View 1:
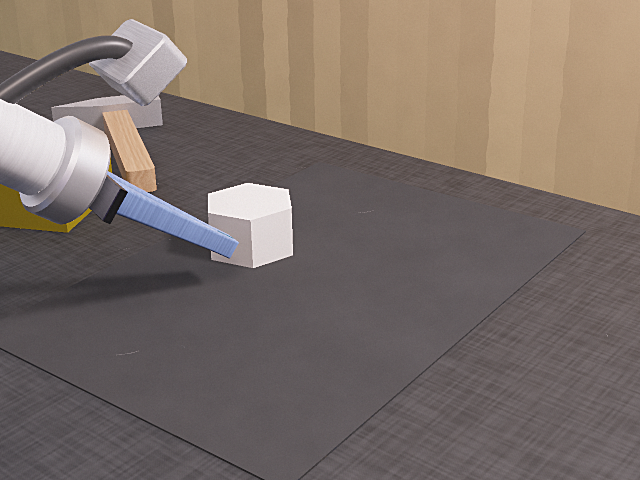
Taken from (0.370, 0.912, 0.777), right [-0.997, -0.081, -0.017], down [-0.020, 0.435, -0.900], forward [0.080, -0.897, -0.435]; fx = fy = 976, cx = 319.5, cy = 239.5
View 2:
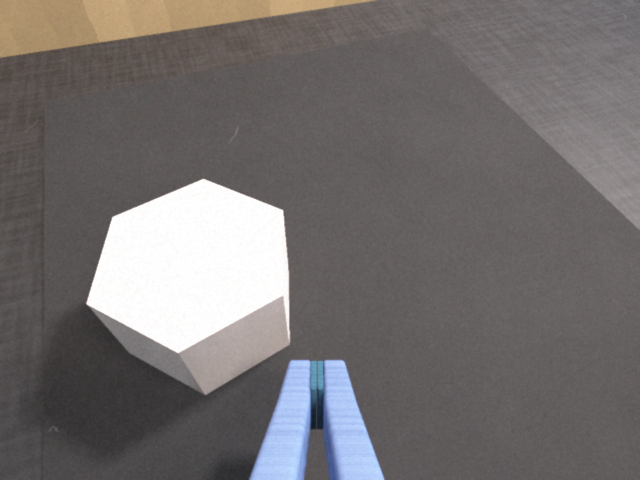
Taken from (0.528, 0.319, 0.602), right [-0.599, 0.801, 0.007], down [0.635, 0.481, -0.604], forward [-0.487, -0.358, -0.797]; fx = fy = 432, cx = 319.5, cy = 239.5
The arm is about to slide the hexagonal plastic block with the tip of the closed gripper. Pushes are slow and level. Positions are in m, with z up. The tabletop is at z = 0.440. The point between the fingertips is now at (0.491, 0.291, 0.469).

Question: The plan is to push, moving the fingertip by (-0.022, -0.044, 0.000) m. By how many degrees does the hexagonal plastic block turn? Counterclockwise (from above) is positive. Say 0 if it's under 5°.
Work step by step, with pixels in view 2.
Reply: The push goes from (316, 379) to (257, 262).
In view 2, it goes mostly up.
The center of mass is at (204, 283). Projected to the push's height, it's at (198, 269).
The push's line passes right of the center of mass.
Pushing up, right of the center of mass, turns it counterclockwise.
Answer: 25

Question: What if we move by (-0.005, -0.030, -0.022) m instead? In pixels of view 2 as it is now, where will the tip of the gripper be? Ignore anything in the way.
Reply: (262, 343)
